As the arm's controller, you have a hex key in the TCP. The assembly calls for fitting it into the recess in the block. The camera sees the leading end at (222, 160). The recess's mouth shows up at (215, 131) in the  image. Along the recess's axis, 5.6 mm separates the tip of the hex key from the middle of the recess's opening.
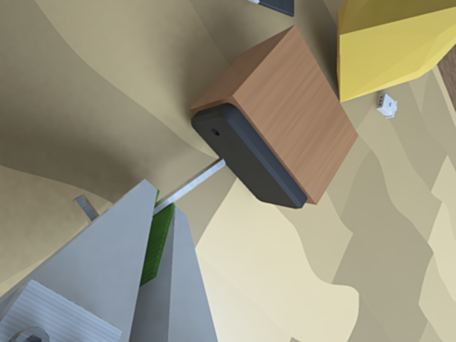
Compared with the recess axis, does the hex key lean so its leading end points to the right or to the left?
Right
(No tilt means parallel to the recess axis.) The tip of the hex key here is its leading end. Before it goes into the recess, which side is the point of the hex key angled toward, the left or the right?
It's angled toward the right.
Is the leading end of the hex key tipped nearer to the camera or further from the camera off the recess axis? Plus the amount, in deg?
Further, 6 degrees
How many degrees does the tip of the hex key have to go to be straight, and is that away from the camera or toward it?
6°, toward the camera
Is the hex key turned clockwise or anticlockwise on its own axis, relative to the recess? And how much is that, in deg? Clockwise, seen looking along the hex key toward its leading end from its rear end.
Can't tell exactly from this view: somewhere between 33 degrees clockwise and 16 degrees anticlockwise. I'd look again from closer, or from another side.
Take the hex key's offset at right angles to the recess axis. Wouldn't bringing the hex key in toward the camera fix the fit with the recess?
Yes
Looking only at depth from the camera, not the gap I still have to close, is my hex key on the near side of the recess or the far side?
It's on the far side.
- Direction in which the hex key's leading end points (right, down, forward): [0.72, -0.54, 0.44]
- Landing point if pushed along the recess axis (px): (230, 151)
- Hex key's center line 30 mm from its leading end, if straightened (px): (179, 214)
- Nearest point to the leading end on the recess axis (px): (207, 141)
